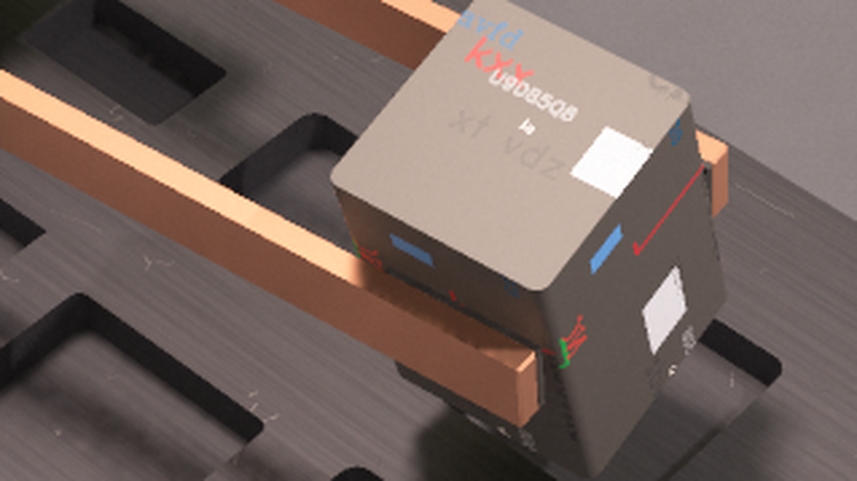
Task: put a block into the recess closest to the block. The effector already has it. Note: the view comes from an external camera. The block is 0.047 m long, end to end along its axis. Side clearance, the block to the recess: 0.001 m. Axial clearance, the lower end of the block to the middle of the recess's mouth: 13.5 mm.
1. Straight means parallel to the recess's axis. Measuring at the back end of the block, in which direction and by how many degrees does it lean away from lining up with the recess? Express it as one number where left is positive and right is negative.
+6°
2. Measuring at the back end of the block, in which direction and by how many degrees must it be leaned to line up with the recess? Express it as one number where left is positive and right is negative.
-6°
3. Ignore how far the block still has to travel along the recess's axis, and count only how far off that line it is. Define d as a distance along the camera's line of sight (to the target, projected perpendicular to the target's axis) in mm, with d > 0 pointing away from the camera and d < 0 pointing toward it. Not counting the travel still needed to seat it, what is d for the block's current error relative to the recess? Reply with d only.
-2.7
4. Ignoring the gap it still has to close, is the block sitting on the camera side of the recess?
Yes
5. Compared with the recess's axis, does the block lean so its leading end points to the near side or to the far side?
Far side
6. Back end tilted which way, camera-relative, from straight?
Toward the camera.
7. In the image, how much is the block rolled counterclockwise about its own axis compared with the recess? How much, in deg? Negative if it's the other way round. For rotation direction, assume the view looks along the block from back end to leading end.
6
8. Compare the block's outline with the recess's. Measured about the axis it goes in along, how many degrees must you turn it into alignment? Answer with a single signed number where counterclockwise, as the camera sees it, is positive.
-6 degrees
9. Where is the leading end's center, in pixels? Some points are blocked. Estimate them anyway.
(563, 332)
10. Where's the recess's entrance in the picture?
(612, 379)
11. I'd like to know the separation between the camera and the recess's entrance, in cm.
46.8 cm
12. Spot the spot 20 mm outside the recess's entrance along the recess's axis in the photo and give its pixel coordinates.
(608, 280)
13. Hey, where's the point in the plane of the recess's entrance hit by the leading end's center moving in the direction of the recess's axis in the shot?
(567, 398)
